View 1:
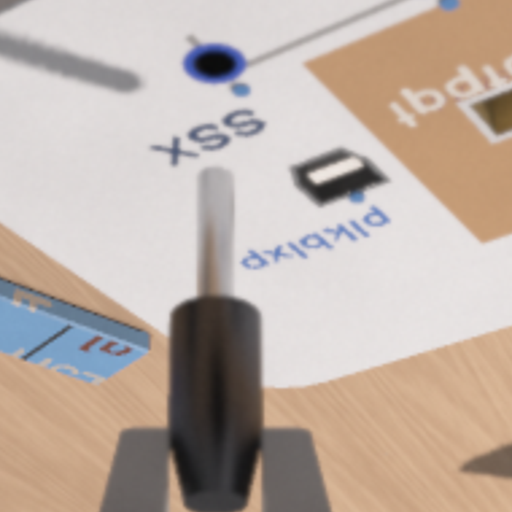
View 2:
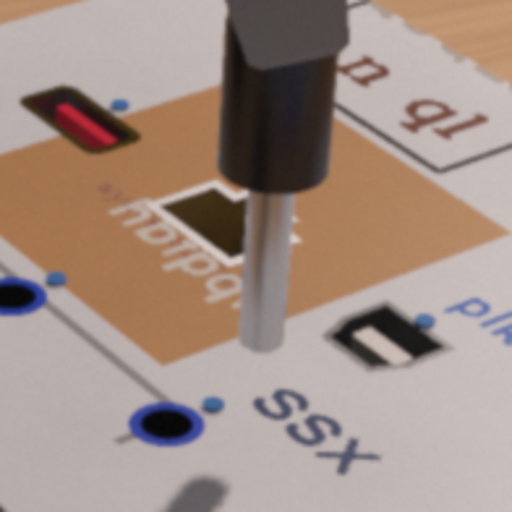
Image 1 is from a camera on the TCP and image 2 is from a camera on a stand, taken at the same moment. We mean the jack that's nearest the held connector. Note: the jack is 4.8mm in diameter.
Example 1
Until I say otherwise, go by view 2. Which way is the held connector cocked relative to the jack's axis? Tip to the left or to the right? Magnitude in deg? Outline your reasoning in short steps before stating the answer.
Tip at x=260, y=345
20 mm back along its center line: x=274, y=145
If it were straight, that would be at x=273, y=145
The difference has a component of 1.5 px to the right
At about 12.0 px/mm, that's 1.5 / 12.0 = 0.1 mm
Its rear end leans asin(0.1 / 20) = 0° that way
Answer: 0°

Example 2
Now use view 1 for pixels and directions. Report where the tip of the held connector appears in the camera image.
x=215, y=172

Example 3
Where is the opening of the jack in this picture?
x=214, y=63

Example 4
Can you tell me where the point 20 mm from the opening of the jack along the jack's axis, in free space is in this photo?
x=214, y=220

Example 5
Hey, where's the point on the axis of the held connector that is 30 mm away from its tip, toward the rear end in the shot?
x=215, y=425

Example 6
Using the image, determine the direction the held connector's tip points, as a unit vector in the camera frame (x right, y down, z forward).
[0.00, -0.85, 0.53]

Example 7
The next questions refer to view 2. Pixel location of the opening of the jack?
x=166, y=424

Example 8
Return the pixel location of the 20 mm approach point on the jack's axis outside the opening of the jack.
x=173, y=232

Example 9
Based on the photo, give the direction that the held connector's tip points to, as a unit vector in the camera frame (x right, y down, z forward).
[-0.06, 0.81, 0.59]

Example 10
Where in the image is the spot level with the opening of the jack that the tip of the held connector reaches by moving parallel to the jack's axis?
x=255, y=424

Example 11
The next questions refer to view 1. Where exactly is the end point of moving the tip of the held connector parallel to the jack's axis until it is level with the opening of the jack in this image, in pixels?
x=215, y=109

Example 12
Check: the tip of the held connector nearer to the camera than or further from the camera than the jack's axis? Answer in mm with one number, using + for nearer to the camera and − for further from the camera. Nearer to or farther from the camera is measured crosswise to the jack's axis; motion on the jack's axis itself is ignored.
-8.0

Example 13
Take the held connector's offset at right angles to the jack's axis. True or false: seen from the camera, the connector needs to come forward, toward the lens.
True
